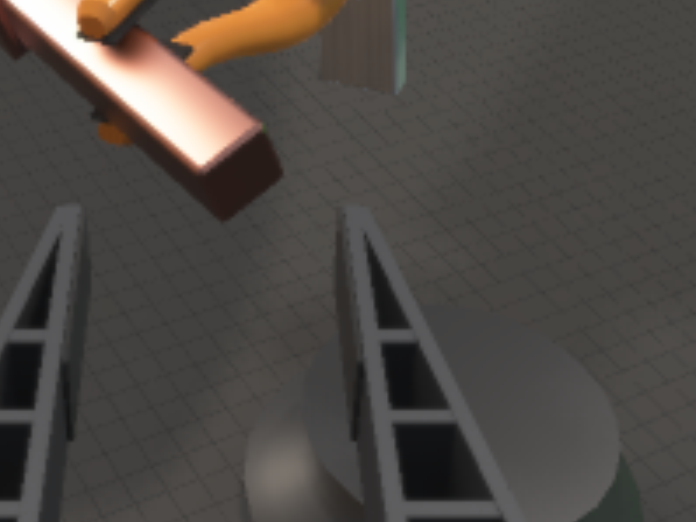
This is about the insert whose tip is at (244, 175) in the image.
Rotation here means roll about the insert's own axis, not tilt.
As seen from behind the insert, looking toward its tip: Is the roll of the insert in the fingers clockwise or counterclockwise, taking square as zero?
clockwise

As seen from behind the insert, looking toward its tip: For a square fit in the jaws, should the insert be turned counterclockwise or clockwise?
counterclockwise

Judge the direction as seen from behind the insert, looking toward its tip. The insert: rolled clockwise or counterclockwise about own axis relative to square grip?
clockwise
